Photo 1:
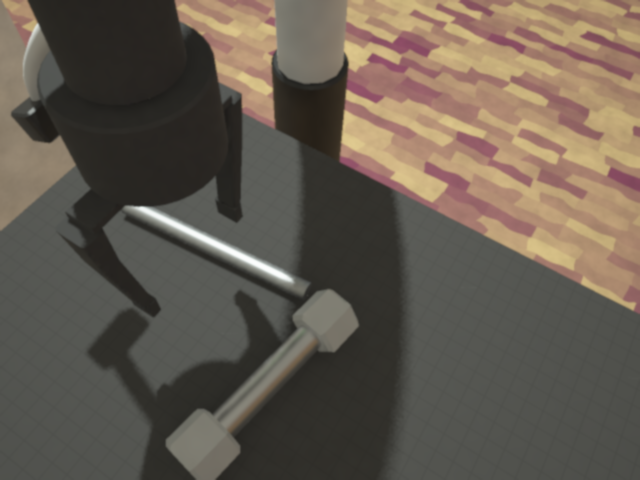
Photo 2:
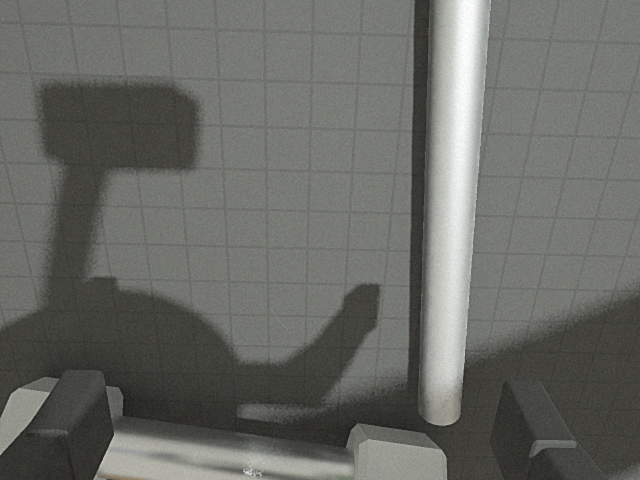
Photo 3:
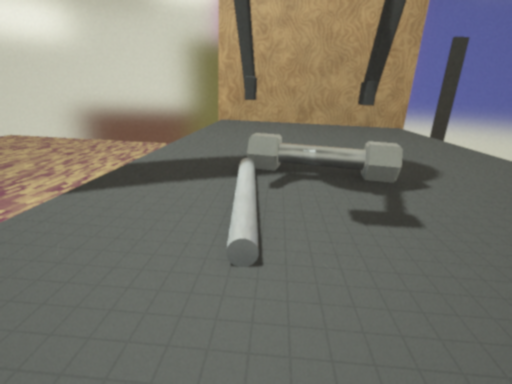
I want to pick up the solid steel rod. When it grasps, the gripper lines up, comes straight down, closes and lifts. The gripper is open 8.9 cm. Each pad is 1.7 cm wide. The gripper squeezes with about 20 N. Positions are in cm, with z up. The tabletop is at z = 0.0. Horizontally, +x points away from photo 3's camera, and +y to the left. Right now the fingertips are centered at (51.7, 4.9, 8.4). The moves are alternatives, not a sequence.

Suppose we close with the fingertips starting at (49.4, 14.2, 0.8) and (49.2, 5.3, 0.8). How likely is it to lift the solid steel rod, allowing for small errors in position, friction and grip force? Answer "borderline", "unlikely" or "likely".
likely

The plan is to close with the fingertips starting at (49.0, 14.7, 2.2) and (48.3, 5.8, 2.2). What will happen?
The fingers miss it, and close on air.

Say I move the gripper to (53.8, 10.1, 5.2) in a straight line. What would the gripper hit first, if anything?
Nothing
